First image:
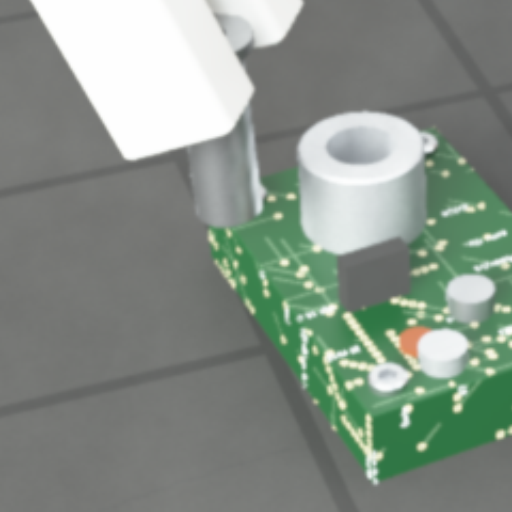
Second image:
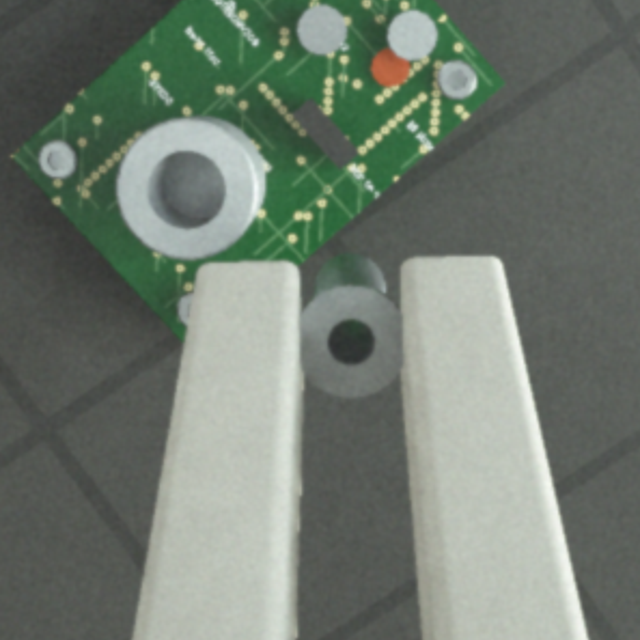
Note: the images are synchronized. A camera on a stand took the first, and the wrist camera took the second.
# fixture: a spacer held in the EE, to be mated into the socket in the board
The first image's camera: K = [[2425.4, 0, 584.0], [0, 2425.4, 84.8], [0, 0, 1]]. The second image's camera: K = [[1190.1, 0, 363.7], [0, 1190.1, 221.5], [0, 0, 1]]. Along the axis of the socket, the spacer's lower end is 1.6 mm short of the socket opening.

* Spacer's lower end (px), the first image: (229, 208)
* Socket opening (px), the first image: (360, 145)
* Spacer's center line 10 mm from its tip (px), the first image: (222, 154)
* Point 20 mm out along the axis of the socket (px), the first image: (356, 40)
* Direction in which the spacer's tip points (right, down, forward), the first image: [0.02, 0.84, 0.54]
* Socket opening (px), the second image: (186, 189)
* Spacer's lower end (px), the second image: (349, 287)
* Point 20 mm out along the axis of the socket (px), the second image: (164, 204)
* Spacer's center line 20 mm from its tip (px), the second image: (350, 319)
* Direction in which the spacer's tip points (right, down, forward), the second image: [-0.02, -0.15, 0.99]
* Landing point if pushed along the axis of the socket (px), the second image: (349, 285)
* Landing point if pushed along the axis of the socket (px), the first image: (229, 216)

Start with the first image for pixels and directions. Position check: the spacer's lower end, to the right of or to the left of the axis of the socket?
Left

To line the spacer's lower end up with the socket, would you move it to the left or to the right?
Right

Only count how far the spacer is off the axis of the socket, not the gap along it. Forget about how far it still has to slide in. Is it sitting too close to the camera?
Yes

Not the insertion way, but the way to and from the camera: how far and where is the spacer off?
17.3 mm too close to the camera
